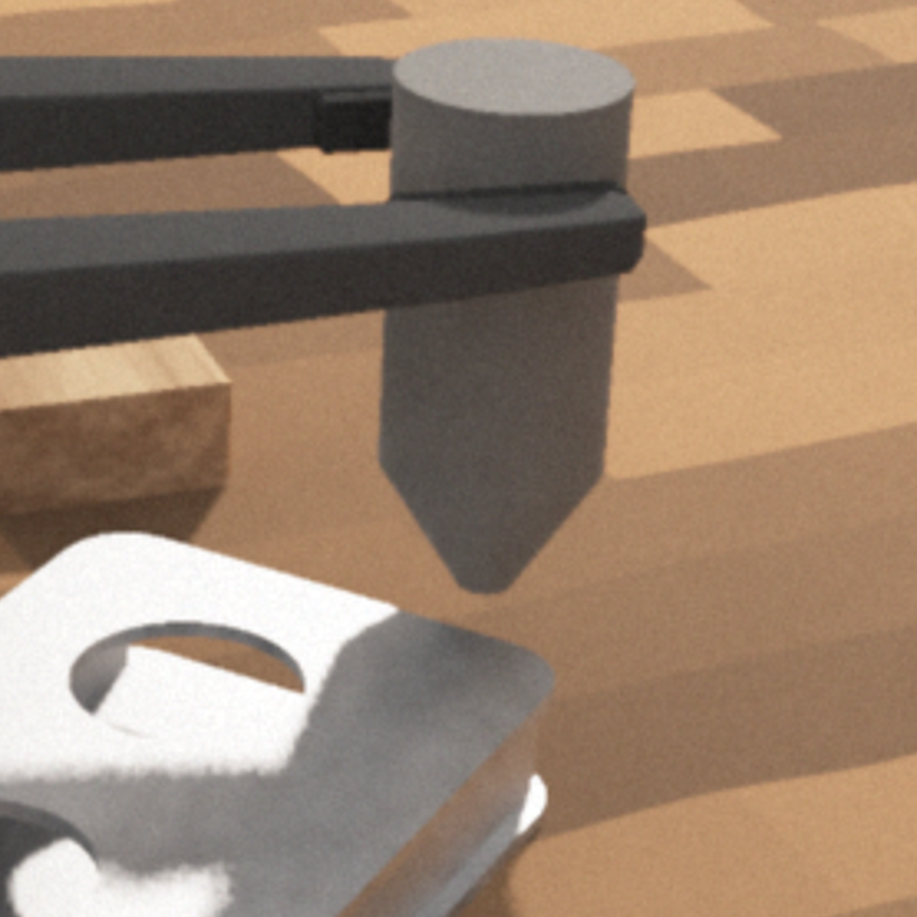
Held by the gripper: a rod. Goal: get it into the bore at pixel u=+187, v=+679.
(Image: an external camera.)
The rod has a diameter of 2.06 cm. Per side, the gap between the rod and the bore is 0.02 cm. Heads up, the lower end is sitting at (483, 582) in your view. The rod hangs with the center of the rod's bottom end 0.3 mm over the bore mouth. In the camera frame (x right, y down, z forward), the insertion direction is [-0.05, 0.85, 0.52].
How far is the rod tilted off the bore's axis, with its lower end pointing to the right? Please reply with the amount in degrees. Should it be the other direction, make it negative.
1
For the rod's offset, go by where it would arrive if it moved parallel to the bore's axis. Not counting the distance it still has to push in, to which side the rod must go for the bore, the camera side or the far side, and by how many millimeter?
To the camera side, 20 mm.
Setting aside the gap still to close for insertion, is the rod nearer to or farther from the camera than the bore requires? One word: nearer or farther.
farther
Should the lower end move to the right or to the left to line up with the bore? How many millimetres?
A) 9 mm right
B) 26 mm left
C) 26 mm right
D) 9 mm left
B
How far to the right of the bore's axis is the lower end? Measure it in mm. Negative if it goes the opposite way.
26
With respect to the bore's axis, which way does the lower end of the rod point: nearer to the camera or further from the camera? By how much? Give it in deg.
Nearer, 2 deg
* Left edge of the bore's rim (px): (67, 674)
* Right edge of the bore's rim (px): (306, 685)
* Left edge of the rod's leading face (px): (456, 581)
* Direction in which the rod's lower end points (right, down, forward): [-0.04, 0.87, 0.48]
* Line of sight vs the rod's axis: 63 deg
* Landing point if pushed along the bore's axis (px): (483, 584)
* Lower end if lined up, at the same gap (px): (187, 677)
